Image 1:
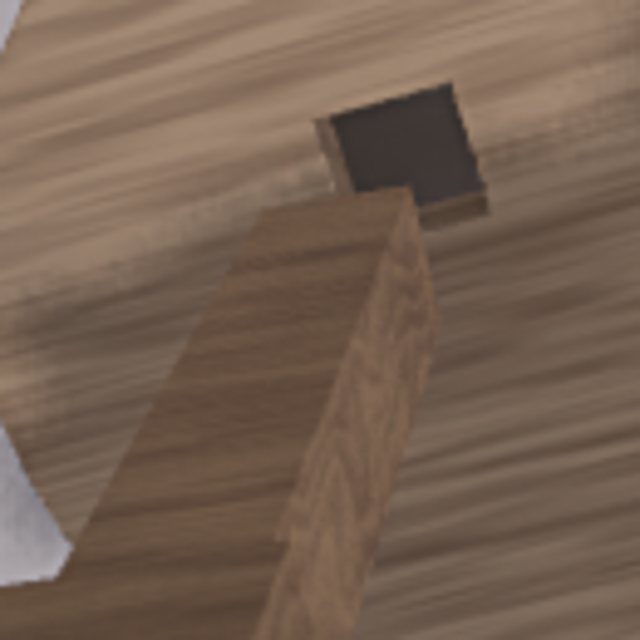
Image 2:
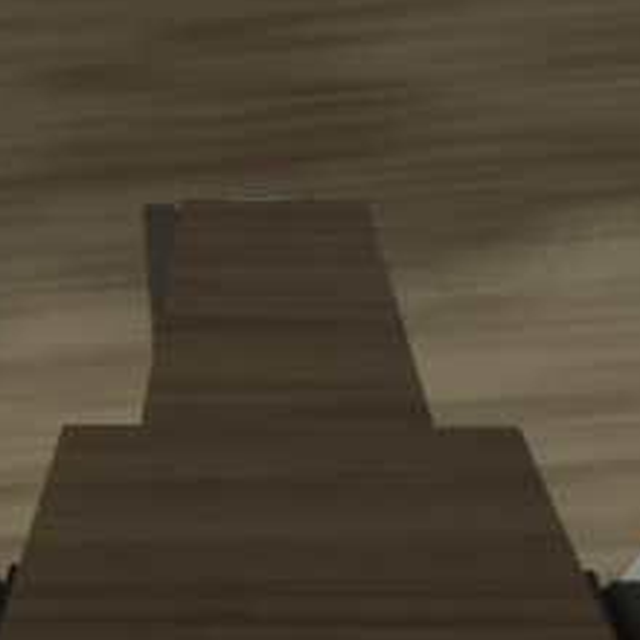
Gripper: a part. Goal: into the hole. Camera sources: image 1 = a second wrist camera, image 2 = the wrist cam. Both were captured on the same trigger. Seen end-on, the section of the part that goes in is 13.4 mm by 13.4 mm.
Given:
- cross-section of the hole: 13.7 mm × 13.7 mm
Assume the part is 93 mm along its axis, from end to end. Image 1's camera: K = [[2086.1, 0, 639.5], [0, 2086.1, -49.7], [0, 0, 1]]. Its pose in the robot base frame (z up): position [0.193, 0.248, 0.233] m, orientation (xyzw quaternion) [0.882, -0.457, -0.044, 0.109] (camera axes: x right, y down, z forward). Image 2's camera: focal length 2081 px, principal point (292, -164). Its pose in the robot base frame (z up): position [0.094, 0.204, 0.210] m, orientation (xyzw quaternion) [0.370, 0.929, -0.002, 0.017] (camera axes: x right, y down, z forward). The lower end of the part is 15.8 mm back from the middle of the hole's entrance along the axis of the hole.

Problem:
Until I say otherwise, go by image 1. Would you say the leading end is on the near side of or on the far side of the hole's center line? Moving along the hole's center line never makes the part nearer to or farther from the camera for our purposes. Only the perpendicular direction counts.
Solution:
Far side
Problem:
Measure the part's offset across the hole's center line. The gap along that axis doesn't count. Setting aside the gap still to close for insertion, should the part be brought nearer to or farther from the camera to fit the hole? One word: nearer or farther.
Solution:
nearer
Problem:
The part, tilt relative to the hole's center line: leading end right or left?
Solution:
Right
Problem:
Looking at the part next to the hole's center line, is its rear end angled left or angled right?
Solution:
Left
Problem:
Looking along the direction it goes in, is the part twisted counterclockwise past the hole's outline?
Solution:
No.
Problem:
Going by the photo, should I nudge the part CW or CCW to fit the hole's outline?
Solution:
Nudge it 5° CCW.
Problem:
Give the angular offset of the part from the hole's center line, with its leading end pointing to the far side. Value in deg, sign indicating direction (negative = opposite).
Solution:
-1
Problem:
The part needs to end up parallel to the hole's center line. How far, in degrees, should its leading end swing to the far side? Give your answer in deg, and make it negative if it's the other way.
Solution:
1
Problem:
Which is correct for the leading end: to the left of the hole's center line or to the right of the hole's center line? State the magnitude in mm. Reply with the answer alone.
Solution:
Left, 2.0 mm
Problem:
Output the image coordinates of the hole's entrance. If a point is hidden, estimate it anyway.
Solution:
(402, 168)
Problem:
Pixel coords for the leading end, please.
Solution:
(352, 267)
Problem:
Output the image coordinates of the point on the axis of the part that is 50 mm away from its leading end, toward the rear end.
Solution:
(228, 565)
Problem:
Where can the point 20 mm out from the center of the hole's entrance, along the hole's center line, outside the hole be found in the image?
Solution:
(382, 245)
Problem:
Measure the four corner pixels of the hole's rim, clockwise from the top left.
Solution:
(312, 121), (450, 83), (491, 214), (355, 251)
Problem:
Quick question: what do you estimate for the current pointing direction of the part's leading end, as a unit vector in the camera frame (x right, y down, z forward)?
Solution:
[0.03, -0.24, 0.97]
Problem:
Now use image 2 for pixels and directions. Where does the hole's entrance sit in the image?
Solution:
(234, 285)
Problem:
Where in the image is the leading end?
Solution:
(273, 292)
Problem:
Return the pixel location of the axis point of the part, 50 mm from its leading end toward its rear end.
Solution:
(283, 524)
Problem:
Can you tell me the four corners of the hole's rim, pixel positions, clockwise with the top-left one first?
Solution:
(143, 206), (312, 194), (325, 363), (156, 375)
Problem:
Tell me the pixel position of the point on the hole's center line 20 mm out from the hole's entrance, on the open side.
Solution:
(217, 348)
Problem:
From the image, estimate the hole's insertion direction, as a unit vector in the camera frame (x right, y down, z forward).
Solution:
[0.03, -0.01, 1.00]
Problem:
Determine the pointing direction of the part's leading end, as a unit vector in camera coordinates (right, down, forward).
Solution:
[-0.02, -0.01, 1.00]
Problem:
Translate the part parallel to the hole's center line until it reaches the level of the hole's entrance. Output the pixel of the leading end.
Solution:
(281, 247)
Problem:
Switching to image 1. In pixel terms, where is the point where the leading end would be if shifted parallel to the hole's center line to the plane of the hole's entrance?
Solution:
(371, 204)
